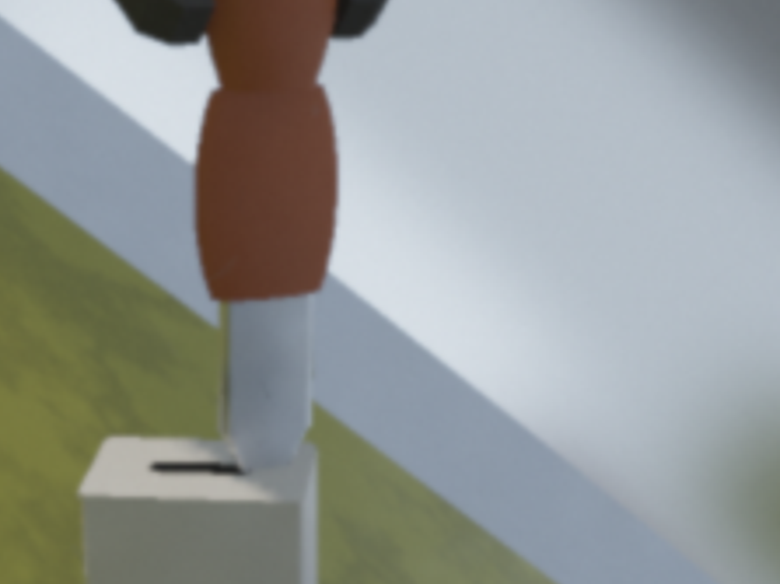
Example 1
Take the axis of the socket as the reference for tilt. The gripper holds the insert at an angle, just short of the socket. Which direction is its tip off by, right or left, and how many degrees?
Left, 2 degrees
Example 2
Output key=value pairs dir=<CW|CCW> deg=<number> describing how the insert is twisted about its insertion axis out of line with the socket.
dir=CCW deg=27
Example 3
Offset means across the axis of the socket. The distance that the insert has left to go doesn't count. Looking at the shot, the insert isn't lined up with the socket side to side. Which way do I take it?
Left
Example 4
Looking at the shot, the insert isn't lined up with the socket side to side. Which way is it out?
Right
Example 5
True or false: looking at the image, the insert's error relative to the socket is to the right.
True
